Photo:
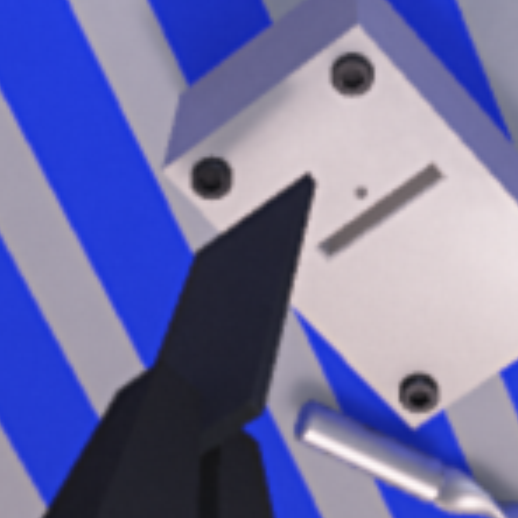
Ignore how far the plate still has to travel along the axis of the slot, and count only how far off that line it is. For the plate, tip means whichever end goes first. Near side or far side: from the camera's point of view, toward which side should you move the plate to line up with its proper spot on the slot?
Far side

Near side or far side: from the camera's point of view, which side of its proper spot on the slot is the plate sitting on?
Near side

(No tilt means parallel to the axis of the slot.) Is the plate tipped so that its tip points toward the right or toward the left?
Its tip points toward the right.

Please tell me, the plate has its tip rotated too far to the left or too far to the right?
Too far to the right.

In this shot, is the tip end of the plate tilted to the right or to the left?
It's tilted to the right.

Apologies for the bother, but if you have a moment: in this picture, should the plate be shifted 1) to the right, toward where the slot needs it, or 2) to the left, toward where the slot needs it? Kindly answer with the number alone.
1

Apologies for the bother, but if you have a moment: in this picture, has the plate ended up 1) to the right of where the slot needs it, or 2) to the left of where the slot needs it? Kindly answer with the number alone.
2

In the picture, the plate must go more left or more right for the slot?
More right
